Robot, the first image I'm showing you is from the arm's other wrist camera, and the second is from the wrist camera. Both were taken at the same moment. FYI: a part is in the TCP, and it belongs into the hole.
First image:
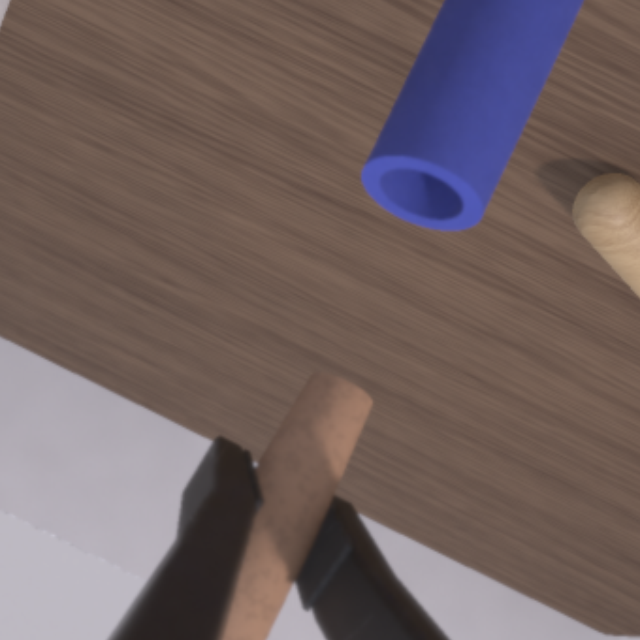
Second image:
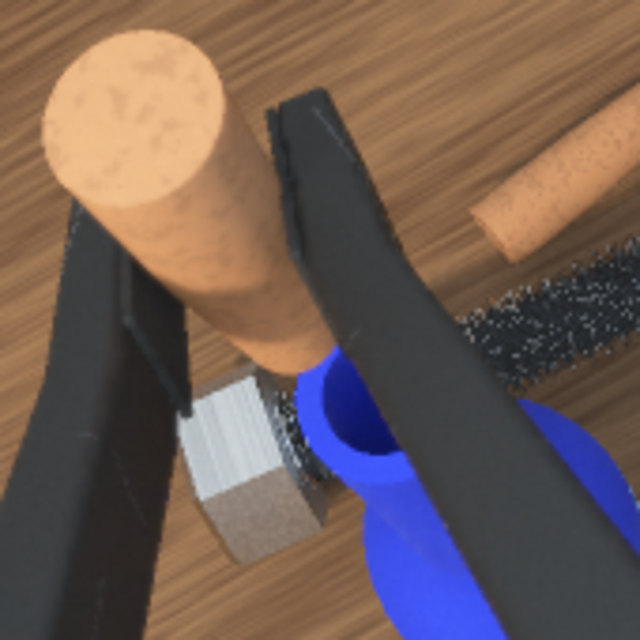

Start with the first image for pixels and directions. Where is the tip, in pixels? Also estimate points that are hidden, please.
(341, 390)
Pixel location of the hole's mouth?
(421, 194)
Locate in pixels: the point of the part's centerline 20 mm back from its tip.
(272, 524)
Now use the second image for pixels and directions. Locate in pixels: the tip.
(291, 321)
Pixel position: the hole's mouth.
(379, 394)
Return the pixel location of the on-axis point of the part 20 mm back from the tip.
(224, 235)
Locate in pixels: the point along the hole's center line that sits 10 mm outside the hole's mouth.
(353, 362)
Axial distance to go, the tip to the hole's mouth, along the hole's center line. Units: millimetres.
30 mm
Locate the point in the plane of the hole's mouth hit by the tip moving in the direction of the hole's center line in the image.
(379, 421)
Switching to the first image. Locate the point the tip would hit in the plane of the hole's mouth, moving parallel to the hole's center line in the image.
(435, 192)
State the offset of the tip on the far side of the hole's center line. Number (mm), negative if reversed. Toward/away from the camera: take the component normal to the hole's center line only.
-2
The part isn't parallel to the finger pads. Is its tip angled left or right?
right
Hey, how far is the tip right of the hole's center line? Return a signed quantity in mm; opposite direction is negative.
2
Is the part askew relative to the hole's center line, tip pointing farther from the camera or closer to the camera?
farther
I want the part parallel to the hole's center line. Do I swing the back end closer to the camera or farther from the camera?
farther
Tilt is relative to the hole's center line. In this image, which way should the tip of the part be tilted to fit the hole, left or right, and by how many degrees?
Left, 1.7 degrees
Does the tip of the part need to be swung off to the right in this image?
No.
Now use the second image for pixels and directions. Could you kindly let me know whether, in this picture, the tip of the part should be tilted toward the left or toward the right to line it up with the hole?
The tip should be tilted toward the right.
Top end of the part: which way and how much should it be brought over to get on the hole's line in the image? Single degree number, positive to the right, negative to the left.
-2.5°
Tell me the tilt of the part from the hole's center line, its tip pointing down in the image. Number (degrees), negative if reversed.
-1.0
